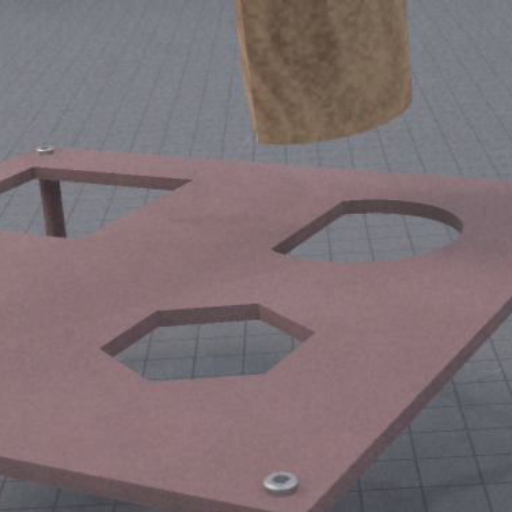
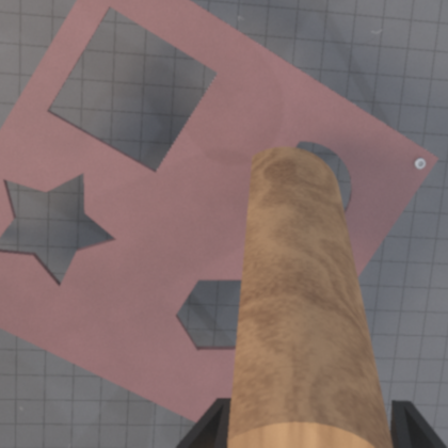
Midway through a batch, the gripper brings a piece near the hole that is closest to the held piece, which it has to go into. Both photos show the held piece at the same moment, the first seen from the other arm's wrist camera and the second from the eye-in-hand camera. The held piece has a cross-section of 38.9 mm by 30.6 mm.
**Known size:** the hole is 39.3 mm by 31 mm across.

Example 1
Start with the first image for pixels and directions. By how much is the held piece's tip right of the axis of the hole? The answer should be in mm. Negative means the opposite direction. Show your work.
Leading end at (309, 105), hole at (360, 229)
Gap along the axis ≈ 23.6 mm
Pushed straight in, it lands at (315, 225)
Its miss has a component of 45.4 px left
Scale that way ≈ 5.15 px/mm
Offset = 45.4 / 5.15 = 8.8 mm
So: -8.8
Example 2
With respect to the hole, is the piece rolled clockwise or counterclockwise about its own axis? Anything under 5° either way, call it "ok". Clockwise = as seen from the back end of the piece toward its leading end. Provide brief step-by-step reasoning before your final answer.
Across its leading end, its midline runs from (229, 116) to (388, 93)
Matched to the hole, that would run from (238, 101) to (383, 110)
So it's rolled about 32° counterclockwise
So: Counterclockwise
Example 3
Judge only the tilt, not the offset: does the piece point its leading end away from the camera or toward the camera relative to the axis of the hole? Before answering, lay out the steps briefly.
Leading end at (309, 105)
10 mm back along its center line: (303, 53)
If it were straight, that would be at (306, 51)
The difference has a component of 1.2 px toward the camera
At about 1.01 px/mm, that's 1.2 / 1.01 = 1.2 mm
Its back end leans asin(1.2 / 10) = 7° that way, so its leading end points away from the camera
So: Away
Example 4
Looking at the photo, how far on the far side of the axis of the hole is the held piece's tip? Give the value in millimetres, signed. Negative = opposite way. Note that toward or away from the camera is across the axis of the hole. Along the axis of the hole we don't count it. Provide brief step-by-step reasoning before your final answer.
The first image: leading end at (309, 105), hole at (360, 229)
The second image: leading end at (284, 198), hole at (301, 191)
Let g be the gap along the axis, d the offset away from the first image's camera, and s the offset to the right in the first image
s ≈ -8.8 mm
In the first image it looks 23.6 mm out along the axis: 0.95 g + 0.3 d + 0.01 s = 23.6
In the second image it looks 0.6 mm out along the axis: 0.31 g - 0.86 d + 0.4 s = 0.6
Solving: g = 23.7 mm, d = 3.8 mm
So: 3.8
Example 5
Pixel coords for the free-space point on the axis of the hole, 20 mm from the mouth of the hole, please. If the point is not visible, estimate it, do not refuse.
(357, 126)
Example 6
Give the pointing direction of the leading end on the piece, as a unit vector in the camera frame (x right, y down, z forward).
[0.11, 0.86, 0.50]
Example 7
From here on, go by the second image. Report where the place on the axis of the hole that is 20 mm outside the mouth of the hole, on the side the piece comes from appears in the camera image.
(307, 207)
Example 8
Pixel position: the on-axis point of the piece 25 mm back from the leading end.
(285, 231)
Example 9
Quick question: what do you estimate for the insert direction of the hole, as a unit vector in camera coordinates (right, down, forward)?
[-0.13, -0.22, 0.97]
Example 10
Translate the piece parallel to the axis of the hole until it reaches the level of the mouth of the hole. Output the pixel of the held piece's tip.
(279, 179)
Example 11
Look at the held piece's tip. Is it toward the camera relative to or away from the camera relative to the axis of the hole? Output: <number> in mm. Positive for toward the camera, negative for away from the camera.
6.8
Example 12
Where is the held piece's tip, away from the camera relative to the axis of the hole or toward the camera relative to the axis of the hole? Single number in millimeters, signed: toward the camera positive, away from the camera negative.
6.8
